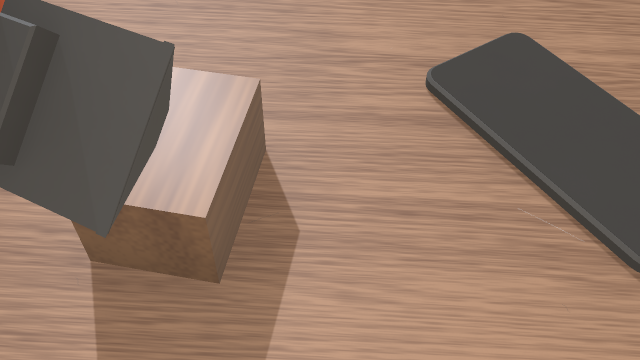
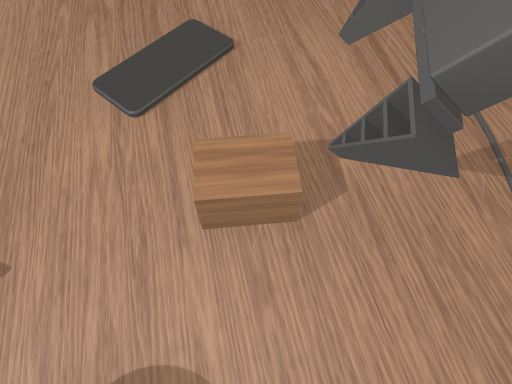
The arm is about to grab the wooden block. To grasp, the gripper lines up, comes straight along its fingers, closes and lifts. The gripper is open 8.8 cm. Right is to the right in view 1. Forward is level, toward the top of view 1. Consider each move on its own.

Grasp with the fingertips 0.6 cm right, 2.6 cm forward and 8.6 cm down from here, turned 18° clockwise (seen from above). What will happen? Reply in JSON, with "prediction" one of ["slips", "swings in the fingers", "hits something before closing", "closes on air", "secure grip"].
{"prediction": "slips"}

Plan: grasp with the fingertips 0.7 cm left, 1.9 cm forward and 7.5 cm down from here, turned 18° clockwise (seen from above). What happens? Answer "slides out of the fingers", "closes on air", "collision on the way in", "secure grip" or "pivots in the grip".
slides out of the fingers

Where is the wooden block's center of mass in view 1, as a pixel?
[176, 168]

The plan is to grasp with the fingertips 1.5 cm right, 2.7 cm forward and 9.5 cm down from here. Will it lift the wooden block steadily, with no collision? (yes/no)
yes

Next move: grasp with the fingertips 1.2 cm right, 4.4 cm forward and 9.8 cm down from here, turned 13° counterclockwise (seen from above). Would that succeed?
Yes

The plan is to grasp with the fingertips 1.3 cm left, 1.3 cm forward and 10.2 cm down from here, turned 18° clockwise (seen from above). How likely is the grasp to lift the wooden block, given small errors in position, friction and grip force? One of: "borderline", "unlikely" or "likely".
unlikely

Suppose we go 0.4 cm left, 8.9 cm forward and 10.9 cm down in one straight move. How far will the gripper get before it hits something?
About 9.4 cm

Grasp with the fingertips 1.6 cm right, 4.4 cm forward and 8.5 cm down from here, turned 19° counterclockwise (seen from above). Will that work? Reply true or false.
true

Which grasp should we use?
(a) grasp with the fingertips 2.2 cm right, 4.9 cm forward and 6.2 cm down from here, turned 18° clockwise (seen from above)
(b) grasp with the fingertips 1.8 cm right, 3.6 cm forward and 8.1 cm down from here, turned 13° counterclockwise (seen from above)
(b)

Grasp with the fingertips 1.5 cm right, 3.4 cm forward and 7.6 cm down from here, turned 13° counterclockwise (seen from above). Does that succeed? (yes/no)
yes

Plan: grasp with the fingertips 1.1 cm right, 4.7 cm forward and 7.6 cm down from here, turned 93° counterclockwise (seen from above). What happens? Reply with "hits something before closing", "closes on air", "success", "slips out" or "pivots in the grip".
hits something before closing

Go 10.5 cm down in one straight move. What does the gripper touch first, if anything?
Nothing

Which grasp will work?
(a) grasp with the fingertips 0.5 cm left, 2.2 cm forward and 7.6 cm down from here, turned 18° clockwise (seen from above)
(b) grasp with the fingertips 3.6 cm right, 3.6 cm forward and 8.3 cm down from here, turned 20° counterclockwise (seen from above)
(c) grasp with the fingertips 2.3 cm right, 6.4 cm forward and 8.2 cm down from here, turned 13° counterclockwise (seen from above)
(c)
